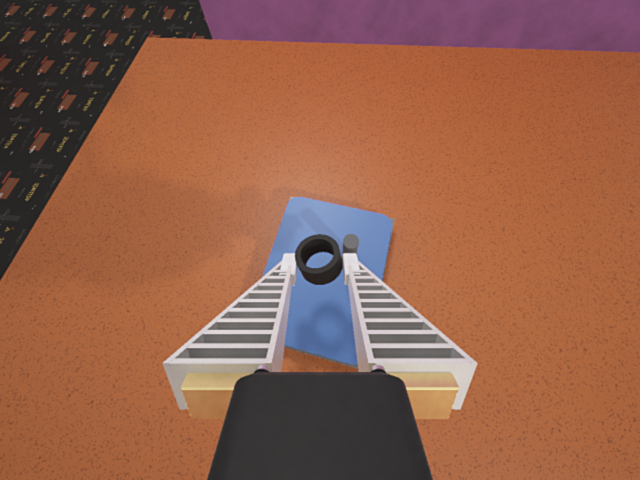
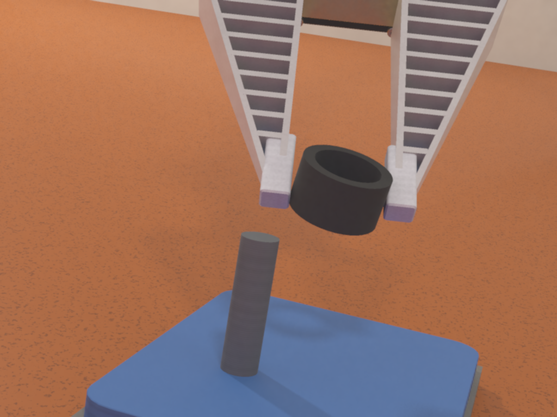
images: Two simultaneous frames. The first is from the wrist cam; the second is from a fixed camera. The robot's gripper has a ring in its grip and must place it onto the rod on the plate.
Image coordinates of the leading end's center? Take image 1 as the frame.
x=321, y=265
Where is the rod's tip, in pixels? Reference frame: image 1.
x=351, y=241
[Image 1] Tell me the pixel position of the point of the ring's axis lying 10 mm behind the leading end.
x=318, y=257
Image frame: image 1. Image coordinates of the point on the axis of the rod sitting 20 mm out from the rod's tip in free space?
x=352, y=228
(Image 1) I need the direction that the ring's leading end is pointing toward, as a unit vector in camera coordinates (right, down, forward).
[0.18, 0.56, 0.81]
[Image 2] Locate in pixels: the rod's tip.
x=260, y=236
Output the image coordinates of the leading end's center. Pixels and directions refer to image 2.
x=332, y=212
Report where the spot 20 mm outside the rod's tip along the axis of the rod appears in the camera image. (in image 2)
x=272, y=163
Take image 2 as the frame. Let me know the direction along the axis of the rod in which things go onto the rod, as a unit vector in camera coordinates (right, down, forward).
[-0.16, 0.97, 0.20]
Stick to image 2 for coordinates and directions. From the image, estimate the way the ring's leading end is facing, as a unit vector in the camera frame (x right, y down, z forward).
[-0.27, 0.86, 0.42]
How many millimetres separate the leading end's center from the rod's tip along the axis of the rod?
6.0 mm
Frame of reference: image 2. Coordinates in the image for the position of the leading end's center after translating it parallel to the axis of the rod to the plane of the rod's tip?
x=328, y=232
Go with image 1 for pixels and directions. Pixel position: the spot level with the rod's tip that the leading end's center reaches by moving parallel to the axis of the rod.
x=322, y=268
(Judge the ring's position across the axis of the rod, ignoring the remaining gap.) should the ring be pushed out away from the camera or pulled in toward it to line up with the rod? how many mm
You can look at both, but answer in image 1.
pushed out away from the camera, 18.4 mm
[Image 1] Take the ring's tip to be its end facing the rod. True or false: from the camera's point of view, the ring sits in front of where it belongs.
True
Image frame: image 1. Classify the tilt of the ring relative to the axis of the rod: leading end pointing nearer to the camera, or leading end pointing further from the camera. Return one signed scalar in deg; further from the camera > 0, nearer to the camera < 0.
-13.3
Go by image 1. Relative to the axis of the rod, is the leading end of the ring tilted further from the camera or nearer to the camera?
Nearer
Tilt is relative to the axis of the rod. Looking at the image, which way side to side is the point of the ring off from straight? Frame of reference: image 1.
Right
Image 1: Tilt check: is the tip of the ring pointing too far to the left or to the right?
right
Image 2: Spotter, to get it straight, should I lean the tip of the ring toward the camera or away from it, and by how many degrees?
Toward the camera, 13.3°
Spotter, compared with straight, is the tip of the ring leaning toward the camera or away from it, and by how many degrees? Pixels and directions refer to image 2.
Away from the camera, 13.3°
